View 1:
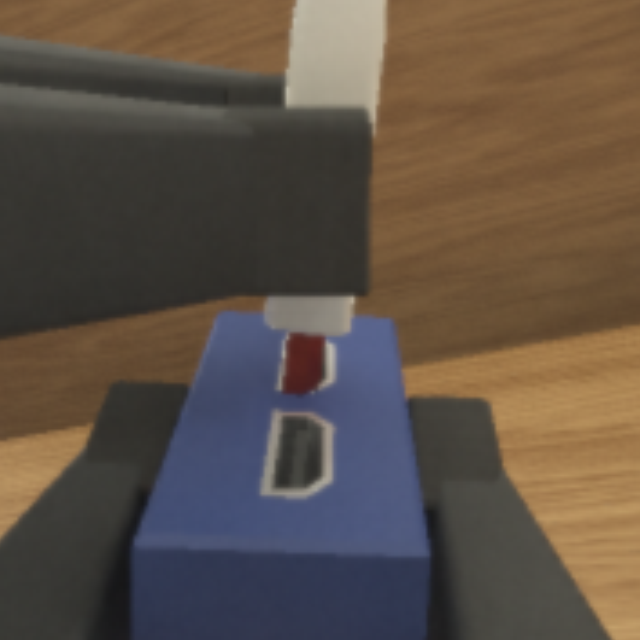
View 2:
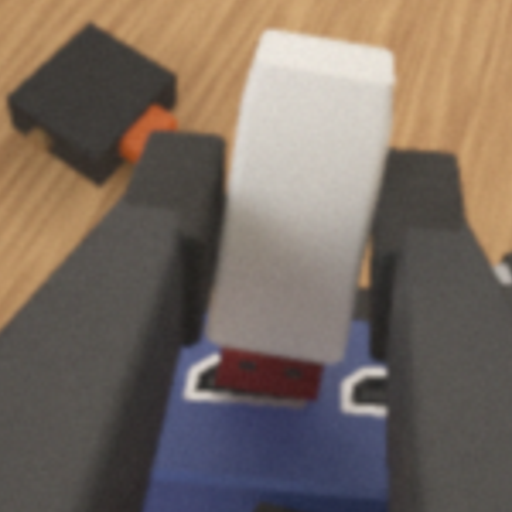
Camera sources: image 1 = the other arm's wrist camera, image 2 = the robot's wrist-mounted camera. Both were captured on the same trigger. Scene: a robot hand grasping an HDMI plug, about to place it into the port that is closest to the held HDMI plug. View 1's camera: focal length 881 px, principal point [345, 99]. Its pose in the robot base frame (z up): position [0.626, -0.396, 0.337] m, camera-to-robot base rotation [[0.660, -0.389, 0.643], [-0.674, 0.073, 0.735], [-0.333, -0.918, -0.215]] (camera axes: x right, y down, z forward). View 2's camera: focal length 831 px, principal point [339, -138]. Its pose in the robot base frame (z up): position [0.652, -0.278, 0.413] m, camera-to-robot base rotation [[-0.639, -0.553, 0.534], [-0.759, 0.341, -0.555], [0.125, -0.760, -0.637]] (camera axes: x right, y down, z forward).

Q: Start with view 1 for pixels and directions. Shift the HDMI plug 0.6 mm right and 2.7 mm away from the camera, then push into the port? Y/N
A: No. Tilt the HDMI plug's tail end 3 degrees left and 6 degrees away from the camera, pivoting on its tip. Then make that move, and slide it straight in.
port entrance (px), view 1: [308, 362]
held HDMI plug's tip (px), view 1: [303, 364]
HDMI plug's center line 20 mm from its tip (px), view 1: [318, 214]
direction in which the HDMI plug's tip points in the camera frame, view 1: [-0.11, 0.97, 0.24]
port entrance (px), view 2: [248, 380]
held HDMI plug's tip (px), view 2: [267, 380]
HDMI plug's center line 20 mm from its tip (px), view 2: [290, 258]
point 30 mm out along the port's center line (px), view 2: [254, 200]
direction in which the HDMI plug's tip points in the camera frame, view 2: [-0.17, 0.96, 0.24]
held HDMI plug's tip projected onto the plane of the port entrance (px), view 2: [267, 385]
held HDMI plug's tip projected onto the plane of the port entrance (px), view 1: [302, 371]

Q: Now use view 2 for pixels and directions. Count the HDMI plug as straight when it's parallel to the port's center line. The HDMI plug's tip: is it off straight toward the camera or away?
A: Toward, by 3°.

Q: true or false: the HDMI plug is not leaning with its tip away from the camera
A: true

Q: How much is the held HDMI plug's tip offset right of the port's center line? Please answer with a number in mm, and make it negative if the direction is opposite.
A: 2.7

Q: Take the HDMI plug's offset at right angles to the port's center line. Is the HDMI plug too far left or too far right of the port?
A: right
